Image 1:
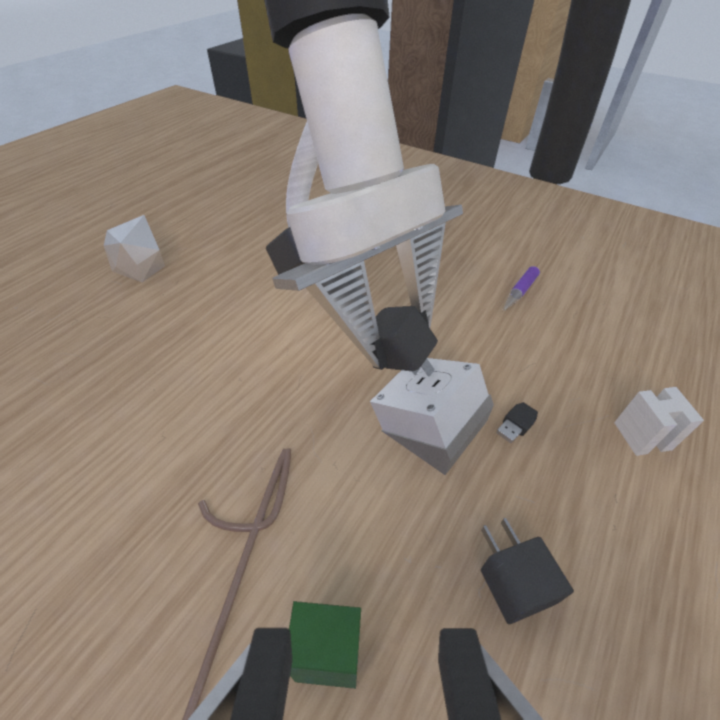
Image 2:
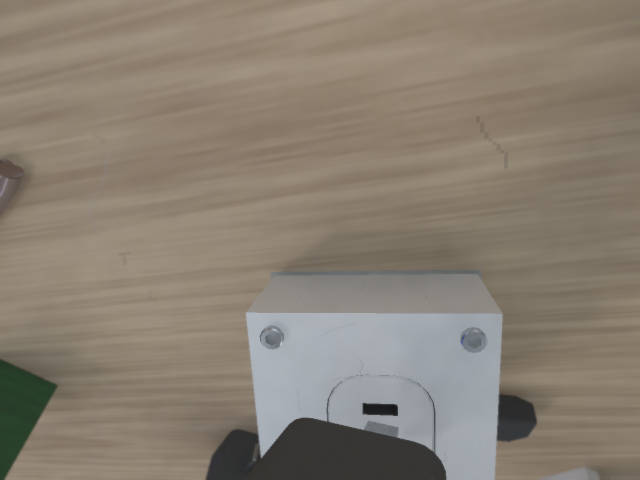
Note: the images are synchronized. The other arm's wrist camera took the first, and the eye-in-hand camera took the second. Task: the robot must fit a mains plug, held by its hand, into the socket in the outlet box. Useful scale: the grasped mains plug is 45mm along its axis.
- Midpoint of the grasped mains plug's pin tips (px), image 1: (424, 372)
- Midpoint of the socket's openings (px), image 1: (428, 382)
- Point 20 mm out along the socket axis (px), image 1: (419, 356)
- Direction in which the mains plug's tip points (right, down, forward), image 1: [0.56, 0.68, 0.47]
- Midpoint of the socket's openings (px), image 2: (380, 434)
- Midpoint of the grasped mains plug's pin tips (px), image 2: (382, 454)
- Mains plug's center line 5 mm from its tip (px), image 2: (376, 469)
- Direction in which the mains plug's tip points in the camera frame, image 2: [0.36, -0.15, 0.92]
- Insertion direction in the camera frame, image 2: [0.14, -0.25, 0.96]
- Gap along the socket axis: 7.2 mm
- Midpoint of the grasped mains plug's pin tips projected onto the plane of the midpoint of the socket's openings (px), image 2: (382, 431)
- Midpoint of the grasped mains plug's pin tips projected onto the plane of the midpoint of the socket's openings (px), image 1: (427, 381)
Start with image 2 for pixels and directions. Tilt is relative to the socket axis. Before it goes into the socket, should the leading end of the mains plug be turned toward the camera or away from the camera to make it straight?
toward
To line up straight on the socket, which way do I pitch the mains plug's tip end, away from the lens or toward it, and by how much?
Toward the lens, 5°
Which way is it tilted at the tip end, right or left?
right
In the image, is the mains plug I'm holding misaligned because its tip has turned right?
Yes
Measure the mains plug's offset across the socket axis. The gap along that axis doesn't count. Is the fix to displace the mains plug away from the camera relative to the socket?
Yes
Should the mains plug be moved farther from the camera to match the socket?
Yes
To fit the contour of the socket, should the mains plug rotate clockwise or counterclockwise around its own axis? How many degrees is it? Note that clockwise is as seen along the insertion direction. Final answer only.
3 deg counterclockwise
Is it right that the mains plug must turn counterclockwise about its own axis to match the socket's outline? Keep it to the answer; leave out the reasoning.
Yes
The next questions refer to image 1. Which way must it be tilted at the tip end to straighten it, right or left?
left
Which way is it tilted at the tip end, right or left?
right
